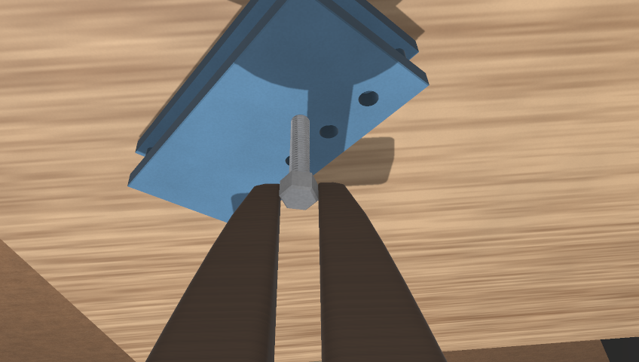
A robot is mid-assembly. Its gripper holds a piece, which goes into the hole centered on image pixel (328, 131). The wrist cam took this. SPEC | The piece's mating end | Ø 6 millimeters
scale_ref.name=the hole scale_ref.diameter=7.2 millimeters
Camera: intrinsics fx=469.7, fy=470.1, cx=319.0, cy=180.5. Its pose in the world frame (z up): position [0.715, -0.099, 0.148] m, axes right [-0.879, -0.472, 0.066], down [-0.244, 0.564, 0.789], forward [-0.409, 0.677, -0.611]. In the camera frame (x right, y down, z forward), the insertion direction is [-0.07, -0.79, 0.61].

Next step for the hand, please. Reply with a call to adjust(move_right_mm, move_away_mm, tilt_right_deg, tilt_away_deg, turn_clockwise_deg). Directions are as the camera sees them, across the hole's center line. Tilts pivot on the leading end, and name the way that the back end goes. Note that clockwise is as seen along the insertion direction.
adjust(9.5, 22.5, 2, 6, 0)

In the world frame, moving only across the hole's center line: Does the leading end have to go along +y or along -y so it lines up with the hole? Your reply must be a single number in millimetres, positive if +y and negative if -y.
14.3

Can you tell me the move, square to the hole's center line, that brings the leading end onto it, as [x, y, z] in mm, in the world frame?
[-19.8, 14.3, 0.0]

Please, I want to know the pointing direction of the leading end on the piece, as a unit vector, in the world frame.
[-0.09, 0.06, -0.99]

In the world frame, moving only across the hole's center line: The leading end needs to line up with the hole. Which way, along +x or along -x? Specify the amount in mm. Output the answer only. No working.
19.8 mm -x

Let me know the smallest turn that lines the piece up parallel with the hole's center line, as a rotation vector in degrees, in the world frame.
[-4, -5, 0]

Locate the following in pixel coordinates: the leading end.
[300, 121]

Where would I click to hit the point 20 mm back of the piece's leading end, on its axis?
[299, 166]

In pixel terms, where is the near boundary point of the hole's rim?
[328, 125]

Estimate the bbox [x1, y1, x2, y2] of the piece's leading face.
[291, 114, 309, 128]

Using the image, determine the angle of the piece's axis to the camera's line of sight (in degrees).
39.4

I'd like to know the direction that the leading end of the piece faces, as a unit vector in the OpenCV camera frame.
[-0.02, -0.73, 0.69]

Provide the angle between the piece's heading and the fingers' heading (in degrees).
0.0

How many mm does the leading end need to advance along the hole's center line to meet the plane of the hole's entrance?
15.9 mm

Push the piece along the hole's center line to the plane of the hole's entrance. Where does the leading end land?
[298, 87]

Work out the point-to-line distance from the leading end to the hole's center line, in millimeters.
24.5
